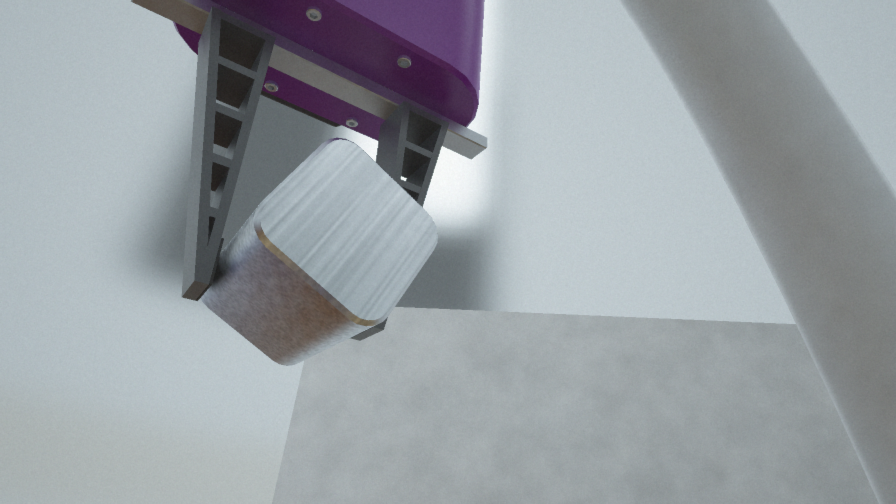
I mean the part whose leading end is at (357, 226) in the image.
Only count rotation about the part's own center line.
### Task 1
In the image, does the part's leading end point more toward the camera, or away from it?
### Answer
toward
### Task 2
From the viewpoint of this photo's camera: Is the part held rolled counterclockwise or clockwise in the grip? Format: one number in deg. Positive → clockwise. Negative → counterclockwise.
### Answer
27
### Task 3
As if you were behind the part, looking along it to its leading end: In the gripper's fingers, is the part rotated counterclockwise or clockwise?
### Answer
counterclockwise
